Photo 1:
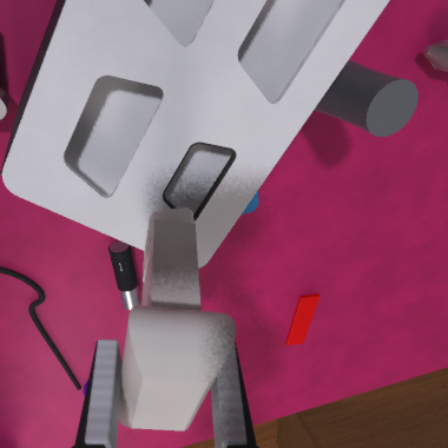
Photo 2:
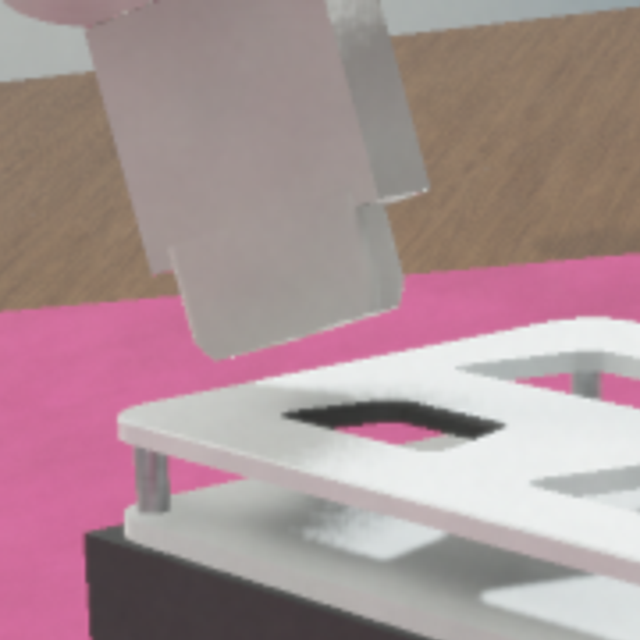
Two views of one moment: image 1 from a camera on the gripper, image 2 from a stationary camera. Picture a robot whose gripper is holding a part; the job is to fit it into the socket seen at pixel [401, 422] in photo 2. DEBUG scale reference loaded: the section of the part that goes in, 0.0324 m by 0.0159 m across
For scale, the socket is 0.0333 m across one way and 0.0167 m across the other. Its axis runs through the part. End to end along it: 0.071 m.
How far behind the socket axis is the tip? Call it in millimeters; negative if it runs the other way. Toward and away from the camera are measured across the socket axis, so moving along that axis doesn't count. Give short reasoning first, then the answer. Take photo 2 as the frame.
Photo 2: tip at (316, 331), socket at (401, 422)
Photo 1: tip at (166, 232), socket at (196, 180)
Let g be the gap along the axis, d the offset away from photo 2's camera, and s the offset to the right in photo 2
s ≈ -11.4 mm
In photo 2 it looks 13.3 mm out along the axis: 0.98 g + 0.22 d = 13.3
In photo 1 it looks -19.6 mm across the axis (right is positive): -1.0 d + 0.06 s = -19.6
Solving: g = 9.3 mm, d = 18.9 mm
Answer: 18.9
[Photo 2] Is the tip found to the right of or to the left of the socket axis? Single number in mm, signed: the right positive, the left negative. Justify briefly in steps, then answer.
Tip at (316, 331), socket at (401, 422)
Gap along the axis ≈ 9.4 mm
Pushed straight in, it lands at (319, 396)
Its miss has a component of 81.5 px to the left
Scale that way ≈ 7.13 px/mm
Offset = 81.5 / 7.13 = 11.4 mm
Answer: -11.4
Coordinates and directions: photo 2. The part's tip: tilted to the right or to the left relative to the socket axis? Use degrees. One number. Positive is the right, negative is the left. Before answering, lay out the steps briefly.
Tip at (316, 331)
30 mm back along its center line: (259, 124)
If it were straight, that would be at (307, 117)
The difference has a component of 49.4 px to the left
At about 7.14 px/mm, that's 49.4 / 7.14 = 6.9 mm
Its rear end leans asin(6.9 / 30) = 13° that way, so its tip points to the right
Answer: 13
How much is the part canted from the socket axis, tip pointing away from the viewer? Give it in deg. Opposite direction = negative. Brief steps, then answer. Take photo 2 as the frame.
If it were straight, the part would be seen about 79° from end-on
It's seen about 92° from end-on
Its rear end leans 92 - 79 = 13° away from the viewer, so its tip points toward the viewer
Answer: -13
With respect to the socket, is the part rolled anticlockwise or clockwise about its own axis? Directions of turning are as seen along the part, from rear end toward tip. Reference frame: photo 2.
Anticlockwise
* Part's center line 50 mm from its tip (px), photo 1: (166, 343)
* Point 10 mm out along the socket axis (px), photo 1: (200, 189)
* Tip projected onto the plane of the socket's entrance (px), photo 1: (164, 222)
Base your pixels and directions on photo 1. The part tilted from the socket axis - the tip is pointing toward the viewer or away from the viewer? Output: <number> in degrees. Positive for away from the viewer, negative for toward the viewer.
-15
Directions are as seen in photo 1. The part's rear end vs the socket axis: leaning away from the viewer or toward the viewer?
Away
